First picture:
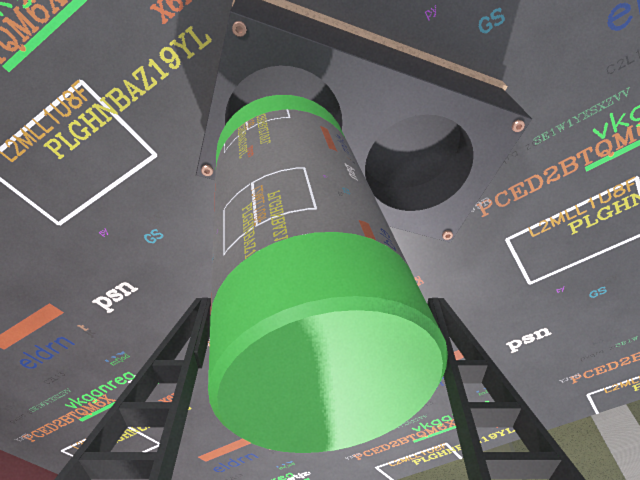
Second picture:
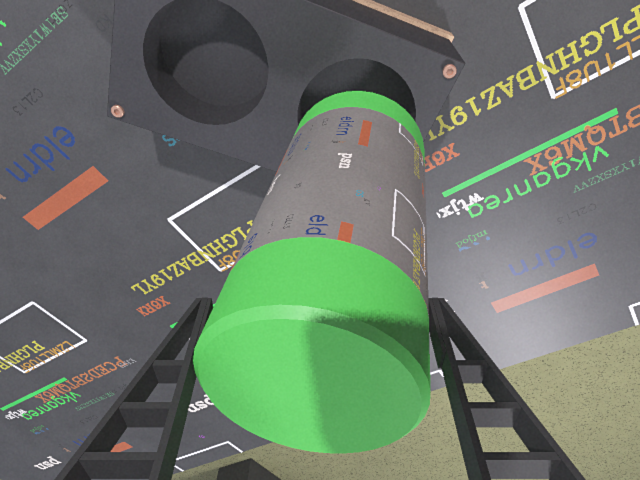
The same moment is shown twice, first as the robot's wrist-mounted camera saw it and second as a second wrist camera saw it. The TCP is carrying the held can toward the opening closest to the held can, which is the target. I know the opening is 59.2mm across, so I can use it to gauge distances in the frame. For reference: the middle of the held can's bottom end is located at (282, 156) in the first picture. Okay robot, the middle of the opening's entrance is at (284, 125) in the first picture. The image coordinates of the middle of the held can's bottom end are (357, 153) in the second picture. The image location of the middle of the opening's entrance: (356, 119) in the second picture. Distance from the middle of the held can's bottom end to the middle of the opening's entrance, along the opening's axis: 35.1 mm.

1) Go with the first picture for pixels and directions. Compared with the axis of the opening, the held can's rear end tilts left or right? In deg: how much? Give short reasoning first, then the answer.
Leading end at (282, 156)
50 mm back along its center line: (296, 219)
If it were straight, that would be at (279, 223)
The difference has a component of 16.3 px right
At about 2.8 px/mm, that's 16.3 / 2.8 = 5.8 mm
Its rear end leans asin(5.8 / 50) = 7° that way, so its leading end points left
=> Right, 7°
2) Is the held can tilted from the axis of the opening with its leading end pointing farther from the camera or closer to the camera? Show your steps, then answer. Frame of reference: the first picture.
If it were straight, the held can would be seen about 28° from end-on
It's seen about 27° from end-on
Its rear end leans 28 - 27 = 1° closer to the camera, so its leading end points farther from the camera
=> Farther
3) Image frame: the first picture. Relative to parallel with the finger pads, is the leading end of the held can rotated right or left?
Left
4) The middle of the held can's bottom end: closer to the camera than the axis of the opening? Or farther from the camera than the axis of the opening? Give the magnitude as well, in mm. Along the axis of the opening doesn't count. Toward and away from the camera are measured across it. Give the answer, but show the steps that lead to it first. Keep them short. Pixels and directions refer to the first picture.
The first picture: leading end at (282, 156), opening at (284, 125)
The second picture: leading end at (357, 153), opening at (356, 119)
Let g be the gap along the axis, d the offset away from the first picture's camera, and s the offset to the right in the first picture
s ≈ -0.2 mm
In the first picture it looks 13.6 mm out along the axis: 0.41 g + 0.91 d = 13.6
In the second picture it looks 14.4 mm out along the axis: 0.39 g - 0.91 d - 0.16 s = 14.4
Solving: g = 35.0 mm, d = -0.8 mm
=> Closer, 0.8 mm
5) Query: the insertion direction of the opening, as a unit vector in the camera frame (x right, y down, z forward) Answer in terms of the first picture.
[-0.04, -0.62, 0.78]
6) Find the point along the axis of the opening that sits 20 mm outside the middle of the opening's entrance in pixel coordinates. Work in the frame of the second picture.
(356, 136)
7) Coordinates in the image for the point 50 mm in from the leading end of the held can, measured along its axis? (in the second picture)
(344, 218)
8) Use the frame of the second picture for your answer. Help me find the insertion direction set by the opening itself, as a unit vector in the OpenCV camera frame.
[0.04, -0.61, 0.79]
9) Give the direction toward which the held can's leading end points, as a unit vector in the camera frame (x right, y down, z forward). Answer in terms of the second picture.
[0.16, -0.62, 0.77]
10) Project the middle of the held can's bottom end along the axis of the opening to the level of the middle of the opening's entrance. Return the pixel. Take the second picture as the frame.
(356, 121)
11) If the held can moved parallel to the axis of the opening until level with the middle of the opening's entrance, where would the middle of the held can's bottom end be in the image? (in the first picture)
(283, 123)
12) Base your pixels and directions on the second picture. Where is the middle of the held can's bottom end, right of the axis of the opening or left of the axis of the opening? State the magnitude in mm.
Right, 0.1 mm
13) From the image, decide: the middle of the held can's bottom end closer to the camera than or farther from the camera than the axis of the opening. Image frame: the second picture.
Farther
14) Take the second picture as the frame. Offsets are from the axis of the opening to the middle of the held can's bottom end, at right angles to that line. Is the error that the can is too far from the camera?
Yes
